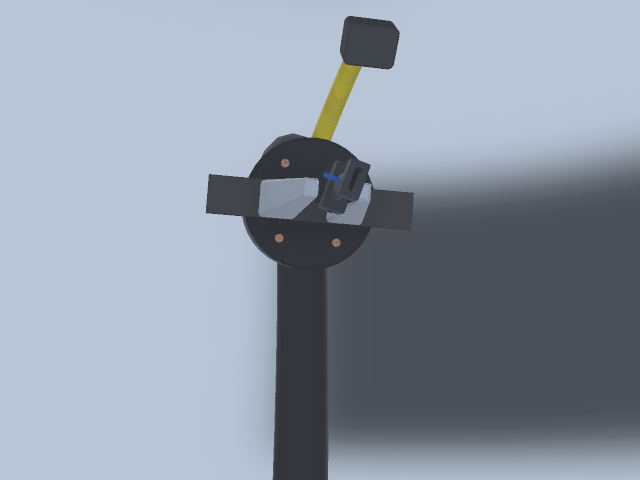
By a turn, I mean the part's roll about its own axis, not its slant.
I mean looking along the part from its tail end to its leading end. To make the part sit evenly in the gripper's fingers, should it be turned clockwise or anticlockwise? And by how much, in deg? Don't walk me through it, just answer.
clockwise, 16 deg
